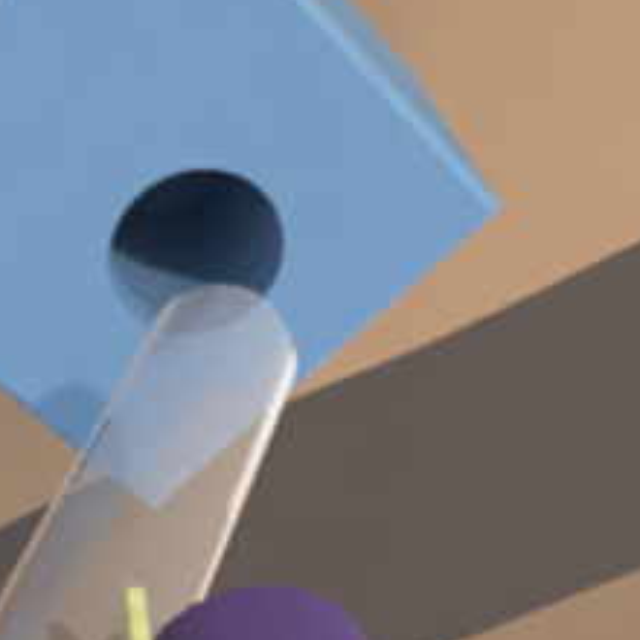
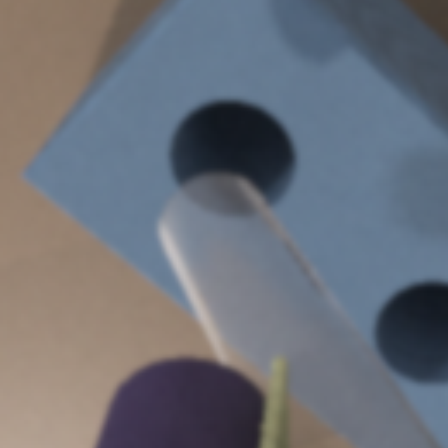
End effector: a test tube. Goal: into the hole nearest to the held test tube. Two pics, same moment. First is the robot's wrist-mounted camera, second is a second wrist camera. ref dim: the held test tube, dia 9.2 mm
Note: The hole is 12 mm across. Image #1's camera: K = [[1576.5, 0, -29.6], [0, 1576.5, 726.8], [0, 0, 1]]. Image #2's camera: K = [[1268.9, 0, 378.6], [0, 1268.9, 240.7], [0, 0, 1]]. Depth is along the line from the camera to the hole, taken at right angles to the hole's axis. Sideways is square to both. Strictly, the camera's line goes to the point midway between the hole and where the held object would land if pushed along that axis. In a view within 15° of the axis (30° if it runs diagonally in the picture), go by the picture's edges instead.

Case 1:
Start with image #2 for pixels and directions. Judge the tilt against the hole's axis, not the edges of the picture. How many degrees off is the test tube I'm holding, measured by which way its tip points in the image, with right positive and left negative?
-20°

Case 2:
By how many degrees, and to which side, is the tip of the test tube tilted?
20° to the left

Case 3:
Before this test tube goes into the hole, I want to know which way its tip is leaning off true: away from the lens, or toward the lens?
Away from the lens

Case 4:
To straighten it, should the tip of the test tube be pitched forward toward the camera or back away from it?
The tip should be pitched forward toward the camera.
